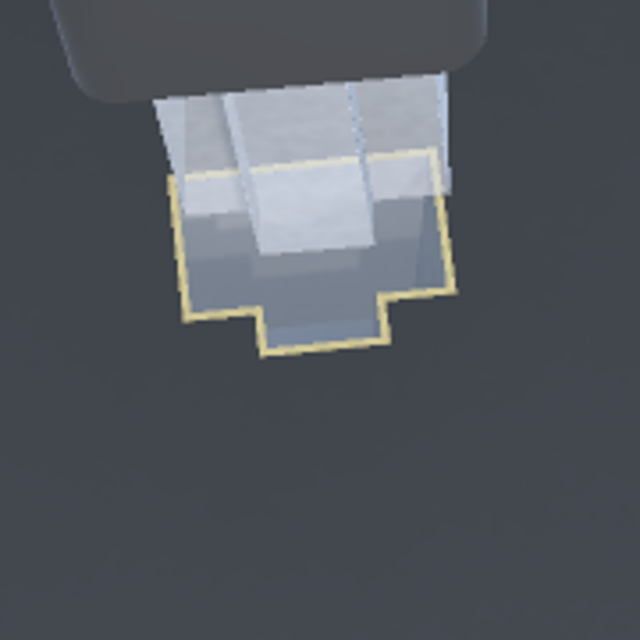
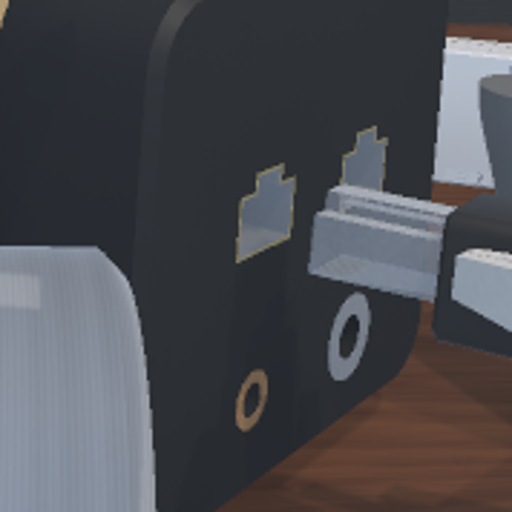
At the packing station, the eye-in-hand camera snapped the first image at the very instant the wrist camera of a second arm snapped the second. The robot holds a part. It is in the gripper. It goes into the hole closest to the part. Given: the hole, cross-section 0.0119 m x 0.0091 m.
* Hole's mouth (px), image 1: (310, 234)
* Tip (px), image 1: (316, 141)
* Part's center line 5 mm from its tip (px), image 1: (304, 79)
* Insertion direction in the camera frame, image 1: [0.05, 0.27, 0.96]
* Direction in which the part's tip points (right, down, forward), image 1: [0.18, 0.26, 0.95]
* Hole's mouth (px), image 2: (266, 218)
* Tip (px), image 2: (327, 234)
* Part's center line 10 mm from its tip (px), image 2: (412, 253)
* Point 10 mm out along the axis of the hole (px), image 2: (342, 239)
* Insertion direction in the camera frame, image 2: [-0.84, -0.11, 0.54]
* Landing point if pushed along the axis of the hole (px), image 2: (266, 217)
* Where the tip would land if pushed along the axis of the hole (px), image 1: (311, 235)

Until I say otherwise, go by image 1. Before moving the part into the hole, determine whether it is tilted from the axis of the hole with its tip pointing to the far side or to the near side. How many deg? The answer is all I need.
Far side, 1°

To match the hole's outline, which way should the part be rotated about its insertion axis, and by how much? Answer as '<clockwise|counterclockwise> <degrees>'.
counterclockwise 6

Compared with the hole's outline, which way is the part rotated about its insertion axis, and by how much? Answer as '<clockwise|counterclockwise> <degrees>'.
clockwise 6

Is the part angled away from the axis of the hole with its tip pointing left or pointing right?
Right

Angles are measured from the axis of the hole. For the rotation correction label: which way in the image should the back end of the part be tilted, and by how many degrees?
Right, 7°

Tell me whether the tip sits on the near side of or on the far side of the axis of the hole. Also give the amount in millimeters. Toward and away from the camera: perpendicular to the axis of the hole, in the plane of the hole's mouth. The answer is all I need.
Near side, 0.1 mm
